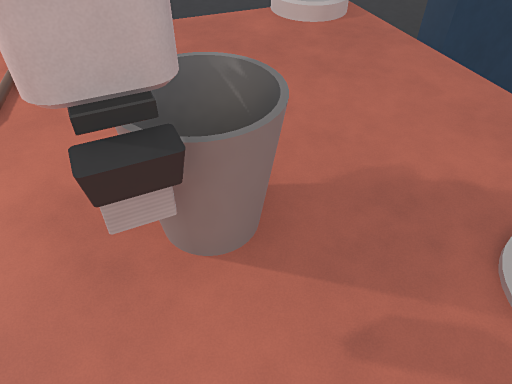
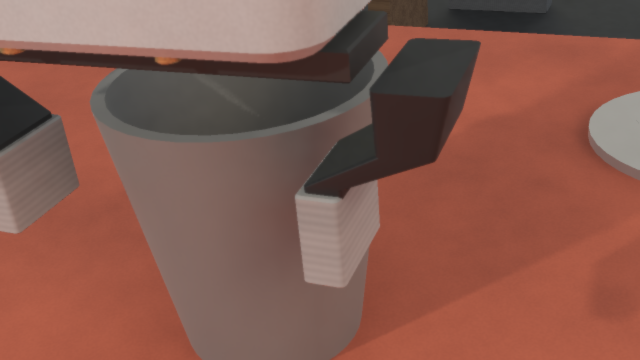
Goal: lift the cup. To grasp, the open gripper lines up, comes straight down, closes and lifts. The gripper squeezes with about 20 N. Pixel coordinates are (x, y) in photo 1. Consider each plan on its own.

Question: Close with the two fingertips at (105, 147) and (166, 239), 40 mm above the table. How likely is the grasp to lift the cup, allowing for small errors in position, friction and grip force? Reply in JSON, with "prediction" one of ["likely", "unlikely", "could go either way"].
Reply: {"prediction": "unlikely"}

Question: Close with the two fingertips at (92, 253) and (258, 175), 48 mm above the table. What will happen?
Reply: A finger hits the cup on the way in.
